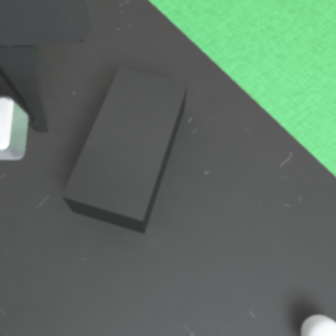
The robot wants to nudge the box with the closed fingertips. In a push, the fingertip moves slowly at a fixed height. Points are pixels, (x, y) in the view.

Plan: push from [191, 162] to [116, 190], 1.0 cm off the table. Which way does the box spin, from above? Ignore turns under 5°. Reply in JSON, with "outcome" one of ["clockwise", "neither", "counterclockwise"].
{"outcome": "clockwise"}
